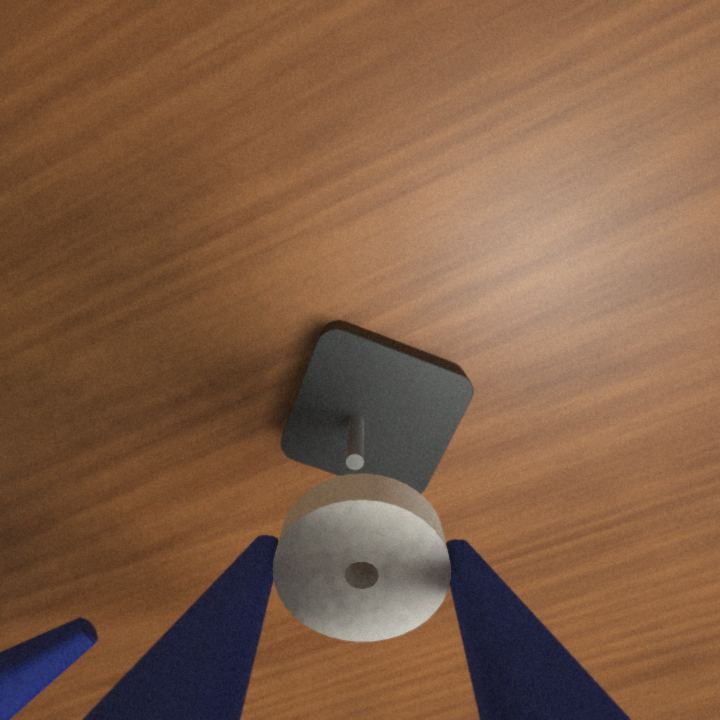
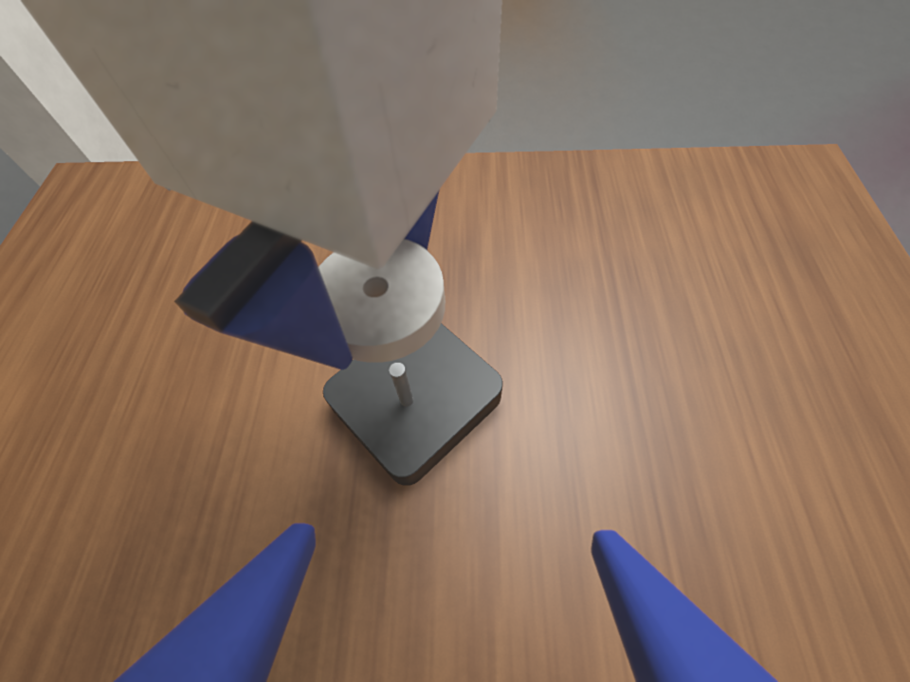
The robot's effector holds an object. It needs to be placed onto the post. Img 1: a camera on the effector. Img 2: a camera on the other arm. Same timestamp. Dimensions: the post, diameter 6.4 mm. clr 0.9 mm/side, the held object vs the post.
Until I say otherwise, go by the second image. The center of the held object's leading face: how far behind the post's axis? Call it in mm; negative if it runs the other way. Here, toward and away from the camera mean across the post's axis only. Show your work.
The second image: leading end at x=381, y=306, post at x=397, y=369
The first image: leading end at x=362, y=543, post at x=354, y=462
Let g be the gap along the axis, d the offset away from the second image's camera, and s the offset to the right in the second image
s ≈ 1.5 mm
In the second image it looks 21.7 mm out along the axis: 0.48 g + 0.88 d - 0.01 s = 21.7
In the first image it looks 20.8 mm out along the axis: 0.53 g - 0.61 d + 0.59 s = 20.8
Solving: g = 40.5 mm, d = 2.6 mm
Answer: 2.6
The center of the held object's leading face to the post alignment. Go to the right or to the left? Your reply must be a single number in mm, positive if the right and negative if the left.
-1.5
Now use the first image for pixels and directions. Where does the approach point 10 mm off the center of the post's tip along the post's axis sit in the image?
x=354, y=478
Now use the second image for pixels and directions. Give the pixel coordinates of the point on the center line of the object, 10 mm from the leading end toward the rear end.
x=376, y=288
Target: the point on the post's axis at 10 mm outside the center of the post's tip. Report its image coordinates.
x=393, y=357
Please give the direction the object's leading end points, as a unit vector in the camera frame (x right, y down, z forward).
[0.04, 0.50, 0.86]
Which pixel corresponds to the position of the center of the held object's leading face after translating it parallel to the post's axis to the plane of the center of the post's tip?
x=398, y=363
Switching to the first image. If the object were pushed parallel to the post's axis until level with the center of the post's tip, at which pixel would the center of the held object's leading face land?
x=363, y=460
